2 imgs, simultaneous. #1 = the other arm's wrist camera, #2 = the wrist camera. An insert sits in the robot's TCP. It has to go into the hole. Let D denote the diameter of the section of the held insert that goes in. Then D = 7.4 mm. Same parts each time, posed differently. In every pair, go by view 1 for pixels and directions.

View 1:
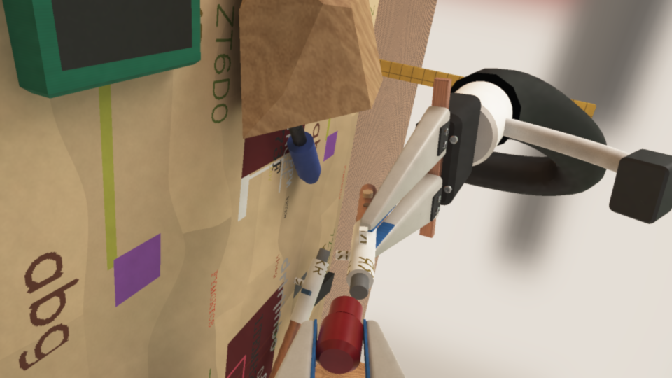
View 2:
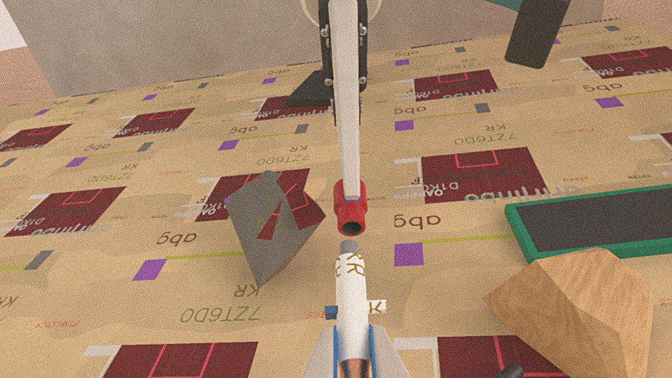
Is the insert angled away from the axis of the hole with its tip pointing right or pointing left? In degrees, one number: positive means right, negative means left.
2.4
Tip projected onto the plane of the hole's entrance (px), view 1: (355, 312)
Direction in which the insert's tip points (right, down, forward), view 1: [-0.10, 0.45, -0.89]

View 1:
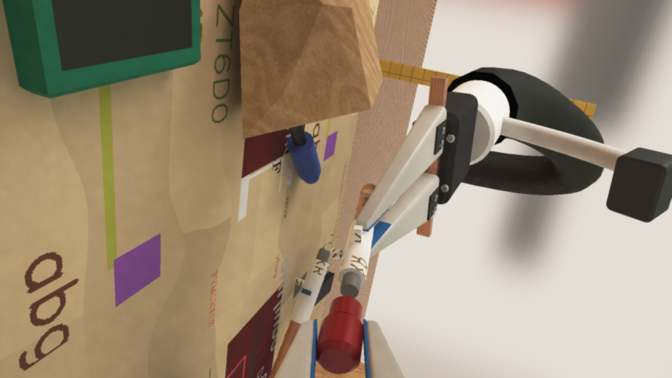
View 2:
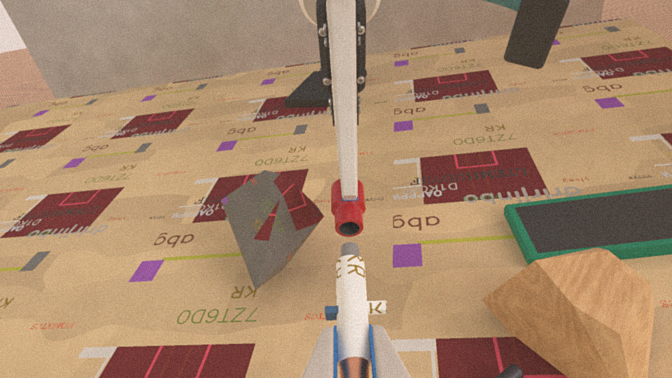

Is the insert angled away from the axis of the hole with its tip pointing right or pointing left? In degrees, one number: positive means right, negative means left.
-0.4
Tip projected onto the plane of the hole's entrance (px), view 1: (346, 308)
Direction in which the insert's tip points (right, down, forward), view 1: [-0.15, 0.44, -0.88]
